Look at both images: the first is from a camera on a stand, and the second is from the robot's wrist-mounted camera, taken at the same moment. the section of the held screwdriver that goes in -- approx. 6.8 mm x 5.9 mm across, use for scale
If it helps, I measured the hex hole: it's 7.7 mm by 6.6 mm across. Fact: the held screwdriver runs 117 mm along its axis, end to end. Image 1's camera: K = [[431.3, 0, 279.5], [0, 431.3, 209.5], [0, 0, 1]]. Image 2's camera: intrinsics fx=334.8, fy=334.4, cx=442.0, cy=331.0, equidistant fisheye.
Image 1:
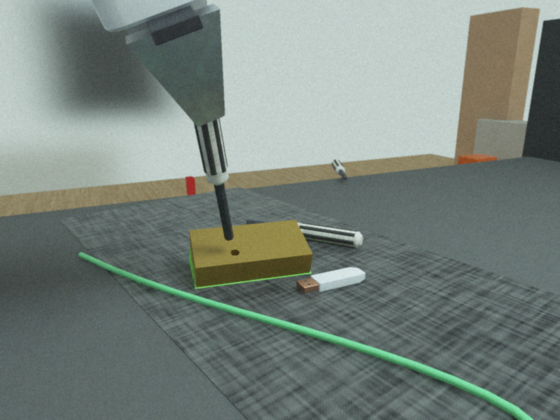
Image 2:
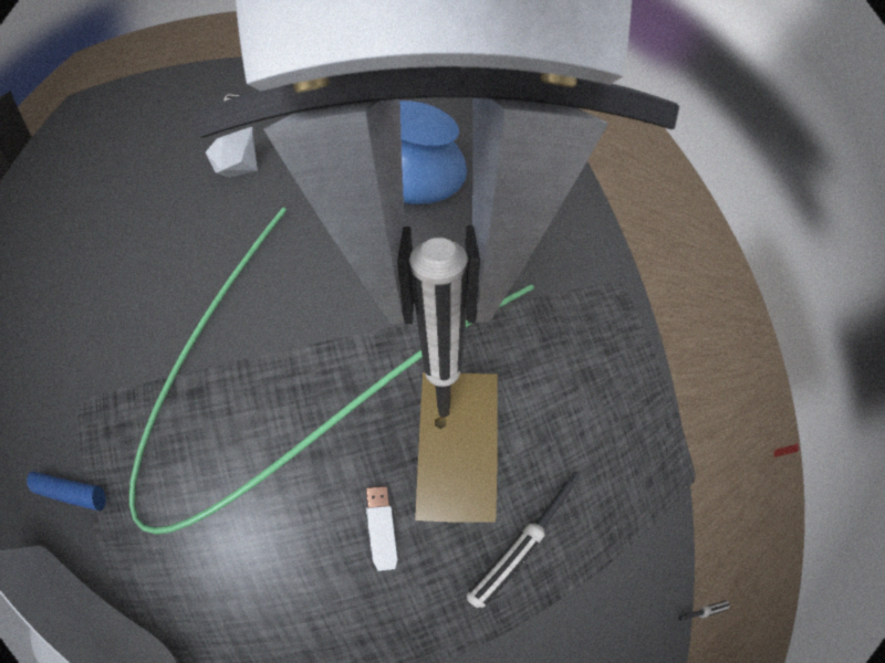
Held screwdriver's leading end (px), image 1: x=229, y=238
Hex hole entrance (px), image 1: x=234, y=252
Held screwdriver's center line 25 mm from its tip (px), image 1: x=224, y=210
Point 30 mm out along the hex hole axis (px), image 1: x=235, y=219
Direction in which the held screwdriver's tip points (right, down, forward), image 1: [0.08, 0.80, 0.60]
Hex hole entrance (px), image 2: x=440, y=422
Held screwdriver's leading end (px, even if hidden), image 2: x=444, y=412
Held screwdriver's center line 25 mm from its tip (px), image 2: x=443, y=395
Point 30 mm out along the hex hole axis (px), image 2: x=438, y=414
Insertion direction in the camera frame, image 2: [0.02, 0.40, 0.92]
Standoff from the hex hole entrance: 12.4 mm
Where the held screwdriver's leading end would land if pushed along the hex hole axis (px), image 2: x=444, y=416
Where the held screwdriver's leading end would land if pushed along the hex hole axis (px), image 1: x=229, y=251
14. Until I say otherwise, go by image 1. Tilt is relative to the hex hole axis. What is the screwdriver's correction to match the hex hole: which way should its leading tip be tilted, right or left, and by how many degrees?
Left, 9 degrees
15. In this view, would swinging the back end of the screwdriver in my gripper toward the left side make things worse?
Yes
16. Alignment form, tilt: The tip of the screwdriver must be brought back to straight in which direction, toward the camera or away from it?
The tip must be brought back 2° toward the camera.
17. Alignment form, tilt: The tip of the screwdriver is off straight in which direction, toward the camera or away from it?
The tip is off straight by 2° away from the camera.
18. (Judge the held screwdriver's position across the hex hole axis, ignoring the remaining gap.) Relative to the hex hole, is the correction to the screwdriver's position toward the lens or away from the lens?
Toward the lens
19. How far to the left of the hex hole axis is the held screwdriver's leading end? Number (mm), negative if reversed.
4.2
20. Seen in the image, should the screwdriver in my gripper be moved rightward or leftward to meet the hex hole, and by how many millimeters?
Rightward, 4.2 mm
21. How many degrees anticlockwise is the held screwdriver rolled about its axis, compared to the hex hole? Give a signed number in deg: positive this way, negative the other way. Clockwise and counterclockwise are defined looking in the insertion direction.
3
